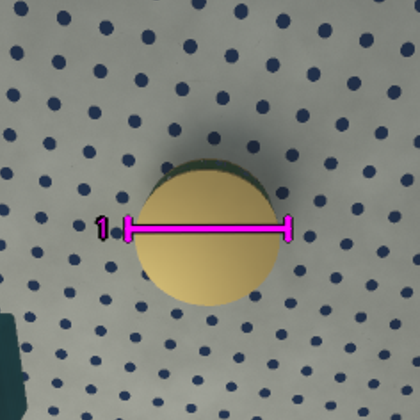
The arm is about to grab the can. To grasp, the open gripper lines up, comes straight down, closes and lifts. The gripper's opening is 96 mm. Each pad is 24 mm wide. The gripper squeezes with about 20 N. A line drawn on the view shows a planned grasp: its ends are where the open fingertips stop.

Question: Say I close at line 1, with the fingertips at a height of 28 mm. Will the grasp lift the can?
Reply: Yes
